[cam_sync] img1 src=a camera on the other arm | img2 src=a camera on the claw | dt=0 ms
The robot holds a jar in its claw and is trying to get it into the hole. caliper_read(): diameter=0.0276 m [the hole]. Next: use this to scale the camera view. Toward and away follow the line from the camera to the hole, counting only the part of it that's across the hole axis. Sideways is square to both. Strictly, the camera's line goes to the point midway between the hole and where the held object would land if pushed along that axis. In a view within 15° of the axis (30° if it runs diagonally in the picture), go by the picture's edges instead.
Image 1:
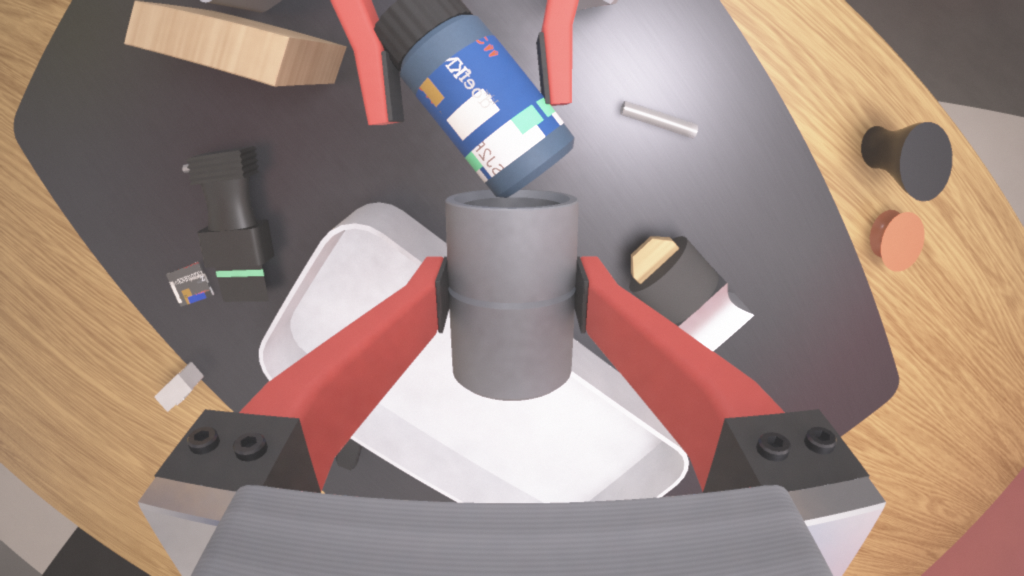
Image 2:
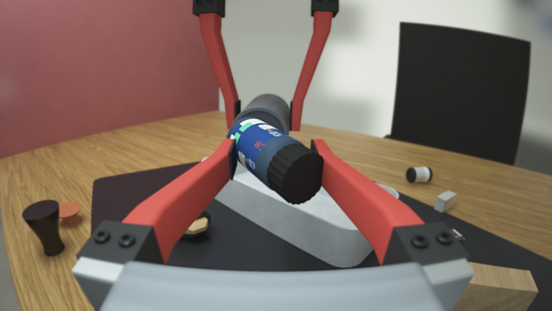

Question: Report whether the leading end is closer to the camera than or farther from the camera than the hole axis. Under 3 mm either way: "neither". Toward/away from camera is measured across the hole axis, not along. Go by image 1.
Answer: neither
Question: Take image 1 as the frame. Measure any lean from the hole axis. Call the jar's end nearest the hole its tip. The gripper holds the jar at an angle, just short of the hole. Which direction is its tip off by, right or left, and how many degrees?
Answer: Right, 37.7 degrees
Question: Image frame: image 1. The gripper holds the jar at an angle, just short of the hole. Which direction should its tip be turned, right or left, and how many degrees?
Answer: Left, 37.7 degrees
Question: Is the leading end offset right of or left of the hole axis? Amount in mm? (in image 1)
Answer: 7.3 mm right
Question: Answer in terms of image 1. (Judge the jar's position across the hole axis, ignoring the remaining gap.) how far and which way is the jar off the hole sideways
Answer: 7.3 mm right
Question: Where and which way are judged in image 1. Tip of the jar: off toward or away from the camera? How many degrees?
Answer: Toward, 2.9°
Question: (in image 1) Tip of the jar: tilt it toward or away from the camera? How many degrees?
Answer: Away, 2.9°
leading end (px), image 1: (539, 172)
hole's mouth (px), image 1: (512, 197)
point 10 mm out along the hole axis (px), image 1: (512, 161)
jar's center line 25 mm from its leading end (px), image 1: (482, 99)
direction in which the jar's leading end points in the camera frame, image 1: [0.61, 0.77, 0.20]
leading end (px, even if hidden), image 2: (245, 137)
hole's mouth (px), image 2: (259, 135)
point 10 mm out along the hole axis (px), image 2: (256, 140)
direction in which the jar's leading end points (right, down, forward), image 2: [-0.54, -0.37, 0.76]
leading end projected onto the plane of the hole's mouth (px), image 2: (247, 134)
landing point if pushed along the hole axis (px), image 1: (539, 198)
